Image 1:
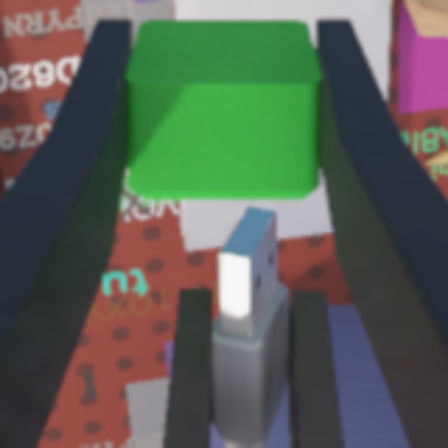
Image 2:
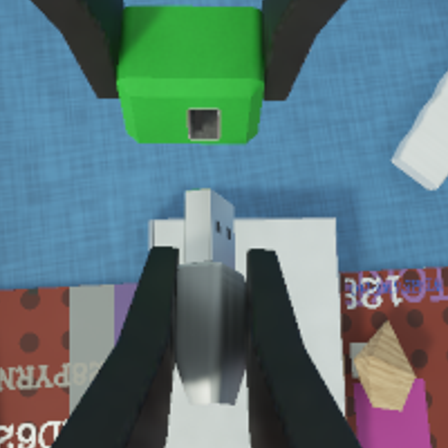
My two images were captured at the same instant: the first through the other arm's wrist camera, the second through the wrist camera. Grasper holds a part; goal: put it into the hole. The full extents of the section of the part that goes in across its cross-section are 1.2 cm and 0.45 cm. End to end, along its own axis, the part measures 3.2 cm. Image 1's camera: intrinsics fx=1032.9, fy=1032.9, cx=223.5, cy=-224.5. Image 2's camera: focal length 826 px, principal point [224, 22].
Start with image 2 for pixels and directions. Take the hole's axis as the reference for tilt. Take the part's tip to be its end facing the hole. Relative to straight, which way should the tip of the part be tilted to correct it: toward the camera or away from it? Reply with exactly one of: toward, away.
away

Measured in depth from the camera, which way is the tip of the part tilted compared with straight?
Toward the camera

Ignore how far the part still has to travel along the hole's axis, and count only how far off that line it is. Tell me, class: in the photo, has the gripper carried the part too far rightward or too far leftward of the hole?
It has carried it too far rightward.

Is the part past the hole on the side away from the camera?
Yes
